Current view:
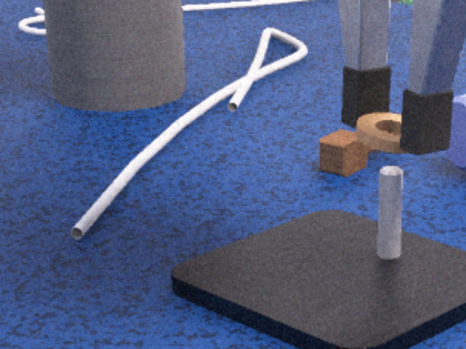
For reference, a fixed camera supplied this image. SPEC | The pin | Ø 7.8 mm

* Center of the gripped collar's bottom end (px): [390, 139]
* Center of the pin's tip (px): [391, 168]
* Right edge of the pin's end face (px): [400, 168]
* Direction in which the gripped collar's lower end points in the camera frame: [-0.11, 0.79, 0.60]
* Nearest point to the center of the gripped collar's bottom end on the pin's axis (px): [392, 137]
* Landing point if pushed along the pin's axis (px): [390, 170]

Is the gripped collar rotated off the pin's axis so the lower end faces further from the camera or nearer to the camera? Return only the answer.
Further

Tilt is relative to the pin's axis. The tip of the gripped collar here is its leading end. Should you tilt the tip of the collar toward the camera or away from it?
toward

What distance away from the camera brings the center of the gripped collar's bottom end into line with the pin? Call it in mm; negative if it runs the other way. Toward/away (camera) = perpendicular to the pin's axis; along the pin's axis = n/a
1

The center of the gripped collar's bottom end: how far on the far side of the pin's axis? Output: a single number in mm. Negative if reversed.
-1

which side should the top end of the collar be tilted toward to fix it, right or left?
left

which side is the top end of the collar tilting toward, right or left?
right
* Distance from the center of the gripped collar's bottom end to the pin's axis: 1 mm
